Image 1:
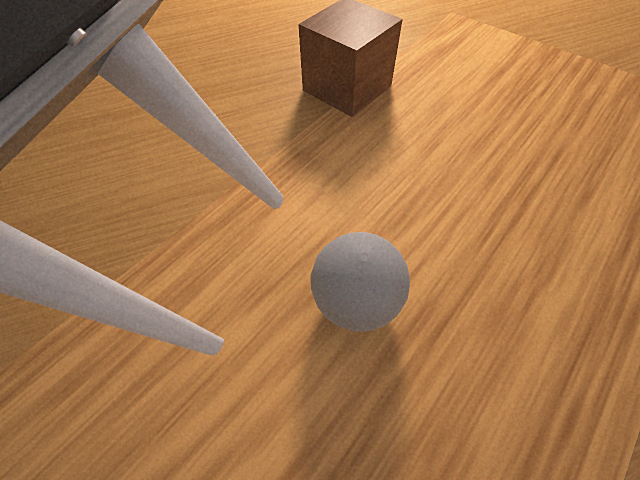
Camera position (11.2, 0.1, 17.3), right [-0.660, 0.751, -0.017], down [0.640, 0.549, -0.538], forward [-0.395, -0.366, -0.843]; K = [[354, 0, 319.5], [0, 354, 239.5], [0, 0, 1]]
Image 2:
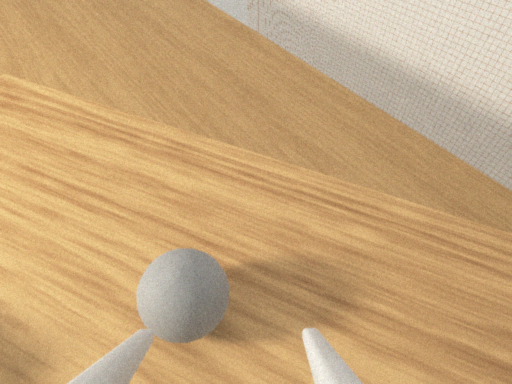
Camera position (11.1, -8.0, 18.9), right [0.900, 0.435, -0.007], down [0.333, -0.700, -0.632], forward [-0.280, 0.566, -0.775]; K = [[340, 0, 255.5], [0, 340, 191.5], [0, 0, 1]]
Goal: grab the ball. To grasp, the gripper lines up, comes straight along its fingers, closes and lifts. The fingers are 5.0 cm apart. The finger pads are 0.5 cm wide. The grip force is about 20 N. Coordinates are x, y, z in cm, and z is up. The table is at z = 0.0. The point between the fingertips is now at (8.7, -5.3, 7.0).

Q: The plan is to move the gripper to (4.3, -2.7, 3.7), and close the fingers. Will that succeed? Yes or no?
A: No
